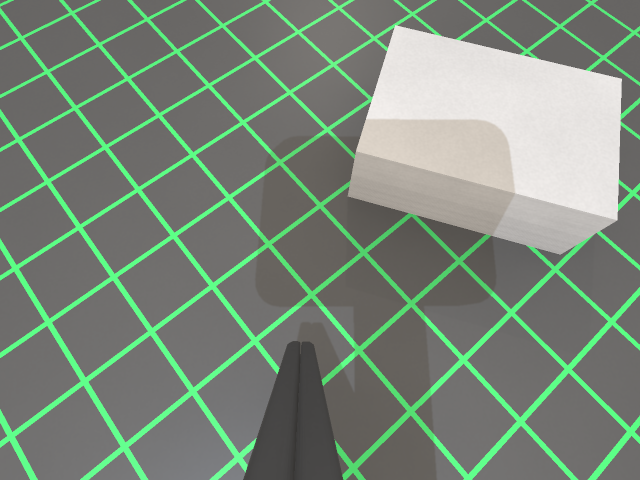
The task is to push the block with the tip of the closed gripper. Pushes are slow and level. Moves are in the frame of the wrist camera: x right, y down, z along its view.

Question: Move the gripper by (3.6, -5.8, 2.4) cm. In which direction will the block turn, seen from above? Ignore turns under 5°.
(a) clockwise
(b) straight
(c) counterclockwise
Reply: a

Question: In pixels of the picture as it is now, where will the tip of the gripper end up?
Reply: (440, 114)

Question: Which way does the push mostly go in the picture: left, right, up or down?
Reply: up

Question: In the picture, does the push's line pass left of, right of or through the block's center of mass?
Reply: Left of it
